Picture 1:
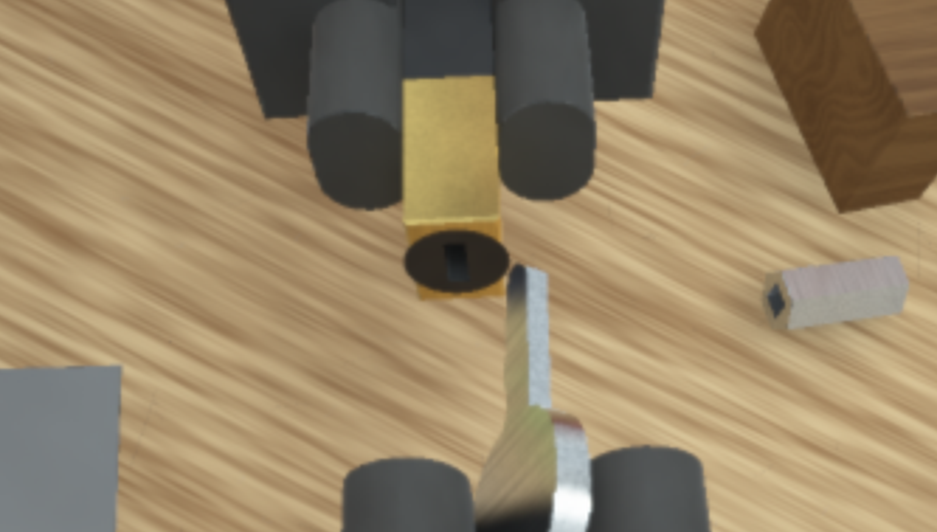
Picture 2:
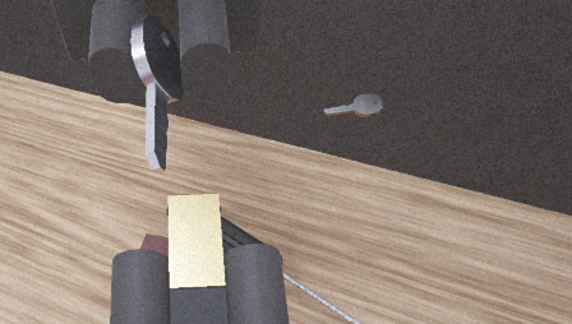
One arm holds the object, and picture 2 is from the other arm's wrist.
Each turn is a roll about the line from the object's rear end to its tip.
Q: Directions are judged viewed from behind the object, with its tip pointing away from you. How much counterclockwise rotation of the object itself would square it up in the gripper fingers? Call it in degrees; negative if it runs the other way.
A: +27

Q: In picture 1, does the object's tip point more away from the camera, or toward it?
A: away

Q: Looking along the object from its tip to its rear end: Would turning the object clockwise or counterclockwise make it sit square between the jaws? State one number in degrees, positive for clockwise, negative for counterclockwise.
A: +27
